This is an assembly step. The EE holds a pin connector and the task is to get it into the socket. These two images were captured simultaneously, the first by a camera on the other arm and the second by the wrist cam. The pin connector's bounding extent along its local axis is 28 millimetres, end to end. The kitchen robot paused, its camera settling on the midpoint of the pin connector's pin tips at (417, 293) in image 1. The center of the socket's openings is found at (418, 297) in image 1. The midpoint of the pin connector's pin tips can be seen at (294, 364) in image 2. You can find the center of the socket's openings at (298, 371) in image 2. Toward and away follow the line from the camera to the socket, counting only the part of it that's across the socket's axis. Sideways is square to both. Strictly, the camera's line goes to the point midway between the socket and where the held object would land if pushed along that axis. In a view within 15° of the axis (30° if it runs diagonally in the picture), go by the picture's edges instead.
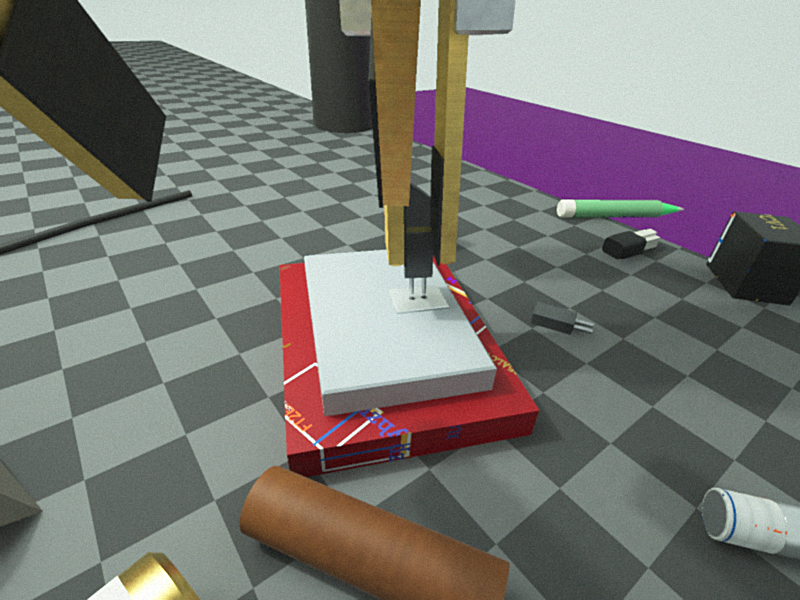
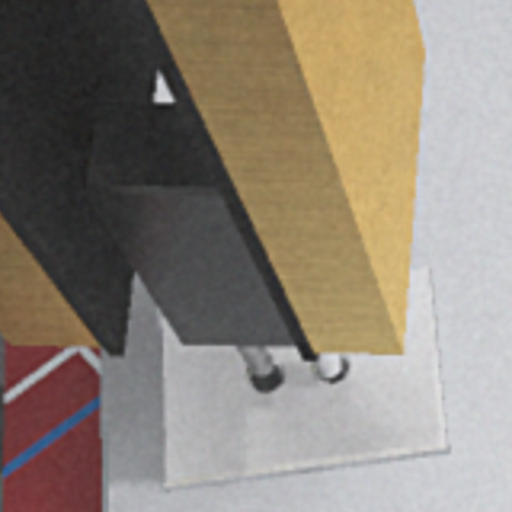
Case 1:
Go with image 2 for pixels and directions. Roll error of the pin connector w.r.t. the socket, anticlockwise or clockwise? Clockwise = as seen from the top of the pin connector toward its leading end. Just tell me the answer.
Clockwise
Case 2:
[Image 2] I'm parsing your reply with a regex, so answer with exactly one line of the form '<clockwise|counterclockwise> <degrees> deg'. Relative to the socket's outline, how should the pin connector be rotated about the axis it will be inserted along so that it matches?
counterclockwise 9.0 deg
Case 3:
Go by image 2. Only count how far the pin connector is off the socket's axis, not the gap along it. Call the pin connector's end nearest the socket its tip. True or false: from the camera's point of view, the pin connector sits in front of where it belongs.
True
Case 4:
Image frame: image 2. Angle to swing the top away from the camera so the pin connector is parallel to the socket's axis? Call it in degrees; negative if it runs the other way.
5.2
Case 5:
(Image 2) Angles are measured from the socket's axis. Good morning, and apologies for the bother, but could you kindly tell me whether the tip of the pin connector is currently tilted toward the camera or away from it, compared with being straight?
Away
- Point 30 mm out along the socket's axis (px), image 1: (423, 231)
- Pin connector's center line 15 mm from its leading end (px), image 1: (417, 259)
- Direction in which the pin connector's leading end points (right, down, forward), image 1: [0.00, 0.85, 0.52]
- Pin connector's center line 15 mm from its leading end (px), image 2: (241, 260)
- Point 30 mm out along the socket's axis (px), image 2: (159, 99)
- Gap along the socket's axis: 1.8 mm
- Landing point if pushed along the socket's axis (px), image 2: (301, 377)
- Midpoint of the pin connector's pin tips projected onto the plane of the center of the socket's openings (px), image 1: (417, 296)
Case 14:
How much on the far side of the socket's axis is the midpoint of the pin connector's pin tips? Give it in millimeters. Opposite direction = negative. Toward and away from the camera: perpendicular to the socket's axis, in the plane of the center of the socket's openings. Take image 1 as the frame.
0.5
